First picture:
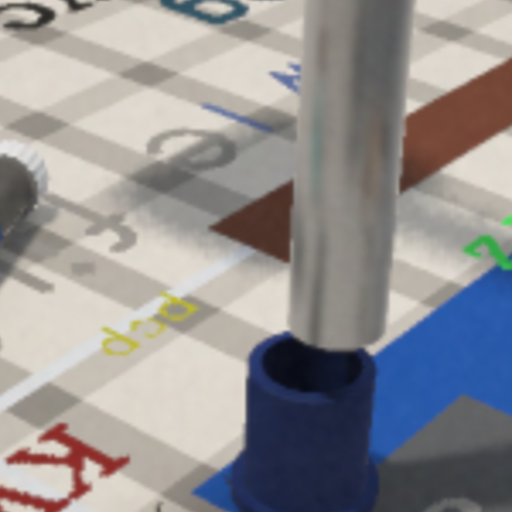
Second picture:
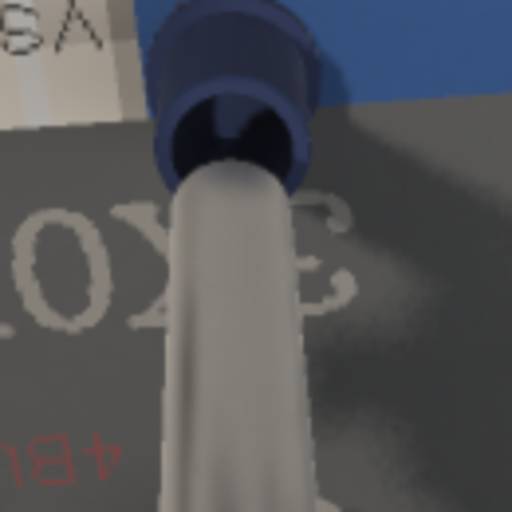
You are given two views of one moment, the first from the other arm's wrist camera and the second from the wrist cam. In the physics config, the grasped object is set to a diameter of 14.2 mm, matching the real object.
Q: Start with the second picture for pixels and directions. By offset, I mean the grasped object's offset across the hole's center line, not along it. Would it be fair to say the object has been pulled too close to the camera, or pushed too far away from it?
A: pushed
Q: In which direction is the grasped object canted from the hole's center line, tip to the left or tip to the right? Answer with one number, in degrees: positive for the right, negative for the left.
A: -1
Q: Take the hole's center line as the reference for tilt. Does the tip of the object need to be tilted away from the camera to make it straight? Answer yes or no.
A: no
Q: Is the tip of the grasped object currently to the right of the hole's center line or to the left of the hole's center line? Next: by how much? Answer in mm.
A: 0 mm
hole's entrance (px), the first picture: (312, 363)
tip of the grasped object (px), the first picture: (337, 323)
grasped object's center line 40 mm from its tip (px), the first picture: (355, 60)
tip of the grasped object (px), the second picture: (231, 216)
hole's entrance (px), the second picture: (232, 151)
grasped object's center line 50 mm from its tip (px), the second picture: (237, 440)
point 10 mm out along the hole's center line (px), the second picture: (231, 187)
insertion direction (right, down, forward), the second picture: [-0.03, -0.59, 0.81]
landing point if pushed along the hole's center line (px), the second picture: (231, 182)
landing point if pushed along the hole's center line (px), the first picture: (333, 375)
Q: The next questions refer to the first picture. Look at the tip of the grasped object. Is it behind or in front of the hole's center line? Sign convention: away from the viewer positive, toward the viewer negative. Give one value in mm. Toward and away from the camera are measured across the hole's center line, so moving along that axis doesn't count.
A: -3
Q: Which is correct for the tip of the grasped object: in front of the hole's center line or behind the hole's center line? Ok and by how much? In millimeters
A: in front, 3 mm
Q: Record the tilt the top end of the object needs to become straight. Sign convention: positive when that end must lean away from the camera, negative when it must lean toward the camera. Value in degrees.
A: -2°
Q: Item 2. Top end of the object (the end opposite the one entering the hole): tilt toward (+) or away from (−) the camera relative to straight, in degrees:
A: -2°
